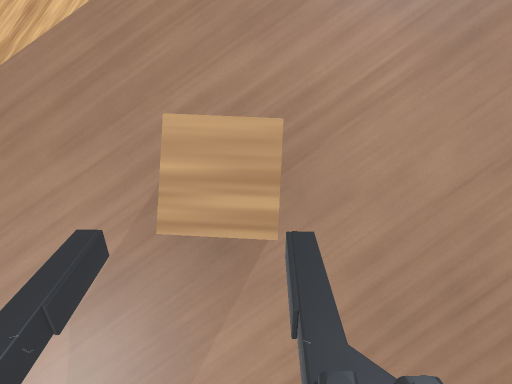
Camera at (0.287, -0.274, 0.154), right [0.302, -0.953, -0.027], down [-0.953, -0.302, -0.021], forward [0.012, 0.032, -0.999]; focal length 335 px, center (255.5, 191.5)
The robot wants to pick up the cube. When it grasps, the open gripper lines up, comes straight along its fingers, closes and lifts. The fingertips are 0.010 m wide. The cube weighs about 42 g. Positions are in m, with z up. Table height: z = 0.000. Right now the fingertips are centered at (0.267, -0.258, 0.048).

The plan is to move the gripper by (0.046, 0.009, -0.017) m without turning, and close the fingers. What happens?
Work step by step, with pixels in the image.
Open fingertips: (143, 112) and (297, 111)
Their height above the table: 0.032 m
Way in: clear.
The fingers overlap it by 0.014 m from their tips.
Width at the pads: 0.041 m
Once gripped, the pads press on it head-on.
Weight: about 42 g
Center of mass: (226, 179)
The pads can hold that.
Answer: It's held firmly, and lifts cleanly.
